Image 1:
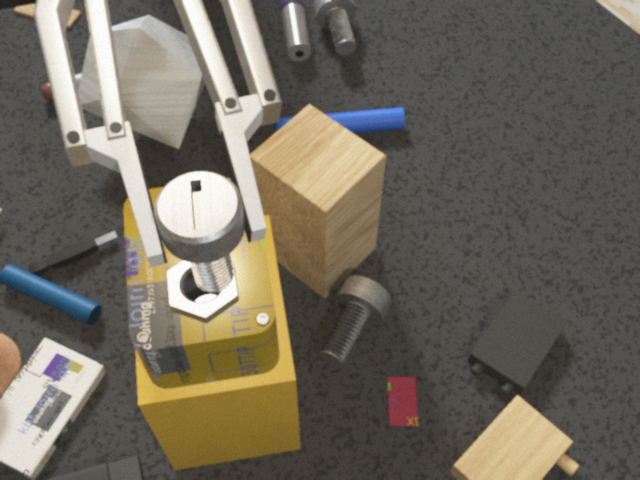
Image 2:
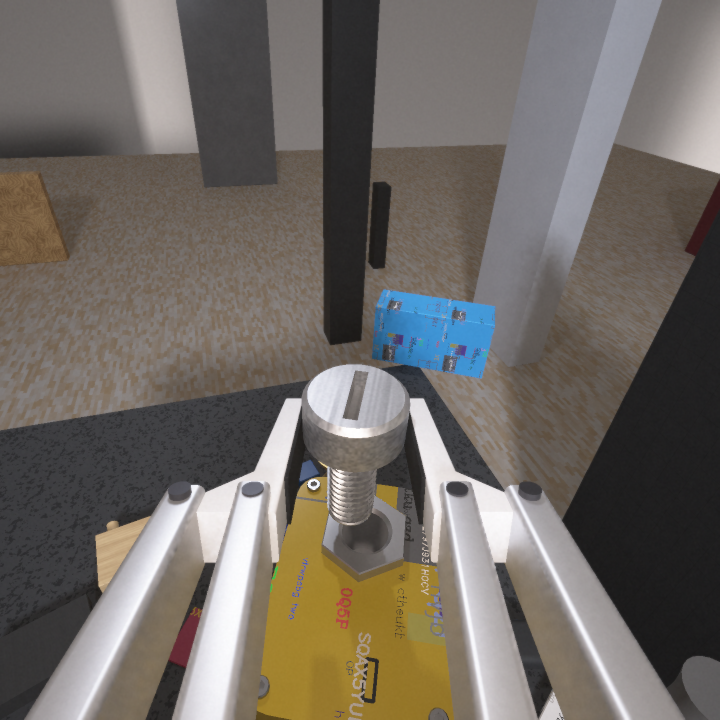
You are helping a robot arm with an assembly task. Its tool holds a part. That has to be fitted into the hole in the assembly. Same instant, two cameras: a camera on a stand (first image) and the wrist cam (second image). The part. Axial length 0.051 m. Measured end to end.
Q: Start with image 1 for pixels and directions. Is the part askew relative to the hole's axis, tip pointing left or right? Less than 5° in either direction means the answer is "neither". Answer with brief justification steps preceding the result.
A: Tip at (214, 276)
50 mm back along its center line: (197, 205)
If it were straight, that would be at (198, 205)
The difference has a component of 0.4 px left
At about 2.92 px/mm, that's 0.4 / 2.92 = 0.1 mm
Its upper end leans asin(0.1 / 50) = 0° that way
Answer: neither
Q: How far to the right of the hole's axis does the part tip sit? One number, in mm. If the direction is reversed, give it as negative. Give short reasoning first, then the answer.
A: Tip at (214, 276), hole at (201, 283)
Gap along the axis ≈ 8.3 mm
Pushed straight in, it lands at (217, 286)
Its miss has a component of 14.1 px right
Scale that way ≈ 2.47 px/mm
Offset = 14.1 / 2.47 = 5.7 mm
Answer: 5.7
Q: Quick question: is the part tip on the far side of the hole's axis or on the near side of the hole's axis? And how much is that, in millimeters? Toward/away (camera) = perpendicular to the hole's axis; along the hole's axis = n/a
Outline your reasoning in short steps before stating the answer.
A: Image 1: tip at (214, 276), hole at (201, 283)
Image 2: tip at (350, 506), hole at (365, 529)
Let g be the gap along the axis, d the offset away from image 1's camera, and s the offset to the right in image 1
s ≈ 5.7 mm
In image 1 it looks 1.4 mm out along the axis: 0.5 g + 0.87 d - 0.02 s = 1.4
In image 2 it looks 6.8 mm out along the axis: 0.55 g - 0.83 d - 0.06 s = 6.8
Solving: g = 8.4 mm, d = -3.1 mm
Answer: near side, 3.1 mm
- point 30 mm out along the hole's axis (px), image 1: (191, 244)
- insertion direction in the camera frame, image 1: [0.00, 0.53, 0.85]
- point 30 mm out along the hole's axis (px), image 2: (370, 472)
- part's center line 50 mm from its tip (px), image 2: (356, 396)
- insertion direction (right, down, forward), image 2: [-0.04, 0.81, 0.58]
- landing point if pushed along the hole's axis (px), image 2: (349, 521)
